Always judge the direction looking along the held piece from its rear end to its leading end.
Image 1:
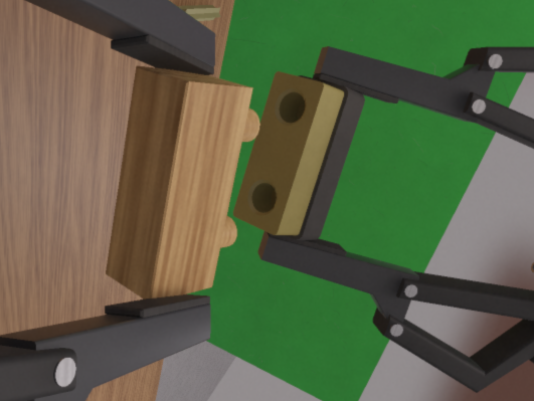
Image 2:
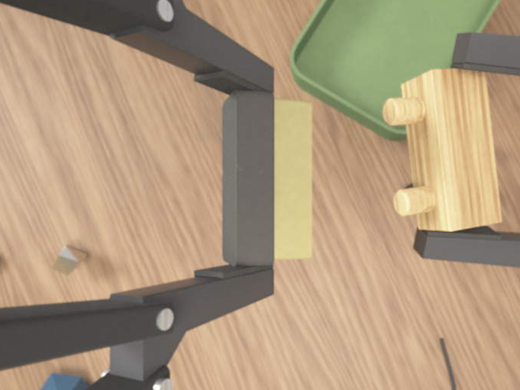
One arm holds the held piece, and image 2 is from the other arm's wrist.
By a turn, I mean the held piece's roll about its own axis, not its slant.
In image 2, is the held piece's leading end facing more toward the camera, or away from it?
Toward
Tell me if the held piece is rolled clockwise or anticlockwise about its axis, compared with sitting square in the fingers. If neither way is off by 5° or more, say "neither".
Clockwise
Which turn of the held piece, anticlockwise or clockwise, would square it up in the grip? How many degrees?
Anticlockwise, 20°
